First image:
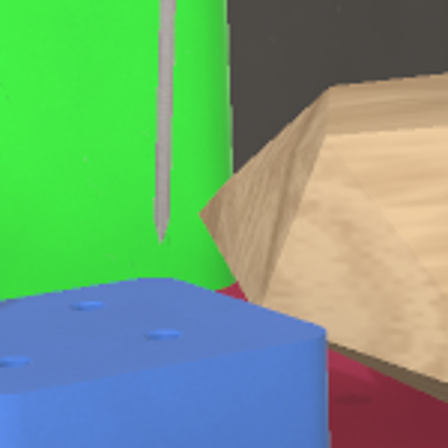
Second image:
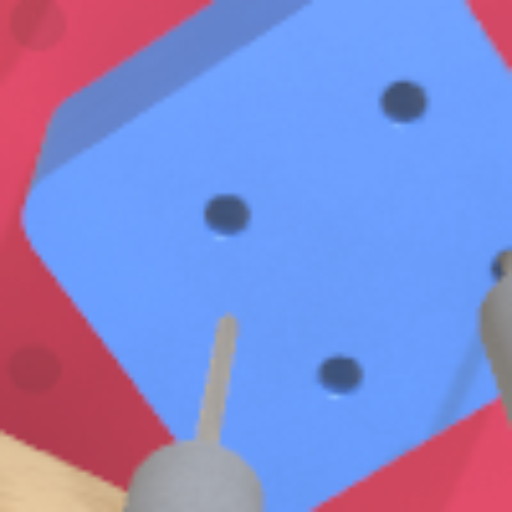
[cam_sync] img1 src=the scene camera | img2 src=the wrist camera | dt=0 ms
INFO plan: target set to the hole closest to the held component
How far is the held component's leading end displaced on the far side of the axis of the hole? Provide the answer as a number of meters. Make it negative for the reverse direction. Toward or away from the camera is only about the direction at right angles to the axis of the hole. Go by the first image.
+0.0064

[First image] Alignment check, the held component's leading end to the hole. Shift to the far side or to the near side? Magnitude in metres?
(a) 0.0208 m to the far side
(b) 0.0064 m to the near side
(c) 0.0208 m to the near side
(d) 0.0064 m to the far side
b

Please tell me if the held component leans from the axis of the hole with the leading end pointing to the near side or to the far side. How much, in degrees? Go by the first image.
0°
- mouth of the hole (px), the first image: (163, 335)
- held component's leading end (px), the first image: (161, 243)
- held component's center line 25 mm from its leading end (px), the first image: (166, 49)
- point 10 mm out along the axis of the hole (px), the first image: (159, 258)
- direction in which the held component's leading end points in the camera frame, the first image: [-0.01, 0.97, 0.23]
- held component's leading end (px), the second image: (230, 314)
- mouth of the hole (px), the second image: (226, 217)
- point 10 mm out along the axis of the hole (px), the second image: (227, 250)
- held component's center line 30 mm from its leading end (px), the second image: (206, 445)
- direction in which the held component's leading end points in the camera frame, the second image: [0.06, -0.35, 0.94]
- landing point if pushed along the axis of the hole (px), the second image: (229, 276)
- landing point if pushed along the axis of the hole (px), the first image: (164, 323)

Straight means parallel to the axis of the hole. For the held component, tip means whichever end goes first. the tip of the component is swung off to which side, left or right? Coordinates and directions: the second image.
right

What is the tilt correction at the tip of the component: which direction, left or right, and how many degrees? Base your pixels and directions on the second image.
Left, 4°
